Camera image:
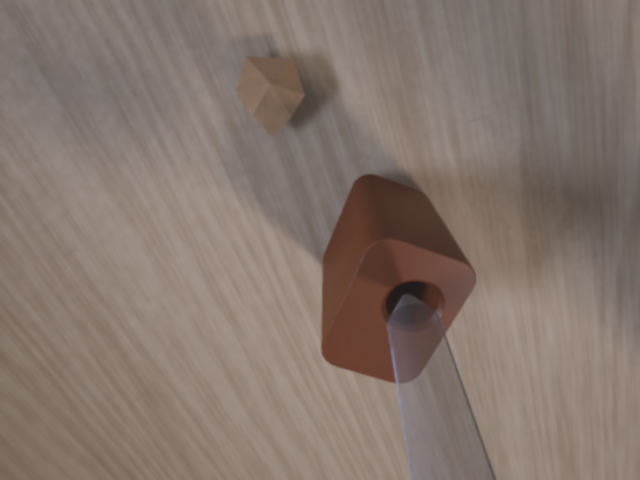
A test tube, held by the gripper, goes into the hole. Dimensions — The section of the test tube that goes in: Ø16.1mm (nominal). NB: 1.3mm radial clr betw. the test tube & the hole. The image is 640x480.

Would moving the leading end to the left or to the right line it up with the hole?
Right
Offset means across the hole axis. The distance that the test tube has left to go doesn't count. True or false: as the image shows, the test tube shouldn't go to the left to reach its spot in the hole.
True
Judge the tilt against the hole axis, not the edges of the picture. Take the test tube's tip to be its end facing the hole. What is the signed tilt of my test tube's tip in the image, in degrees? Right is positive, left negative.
2°
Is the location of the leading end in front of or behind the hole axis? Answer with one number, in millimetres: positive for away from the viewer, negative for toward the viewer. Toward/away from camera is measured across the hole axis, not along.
-7
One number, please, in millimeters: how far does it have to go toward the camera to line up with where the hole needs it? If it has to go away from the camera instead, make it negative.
-7 mm
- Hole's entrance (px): [413, 306]
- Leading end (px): [407, 298]
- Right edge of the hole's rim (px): [439, 299]
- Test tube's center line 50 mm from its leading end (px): [438, 421]
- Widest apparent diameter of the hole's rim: 54 px
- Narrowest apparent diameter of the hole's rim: 44 px
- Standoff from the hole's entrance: 4 mm
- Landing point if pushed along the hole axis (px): [405, 291]
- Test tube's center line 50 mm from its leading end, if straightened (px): [444, 421]
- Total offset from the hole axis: 7 mm
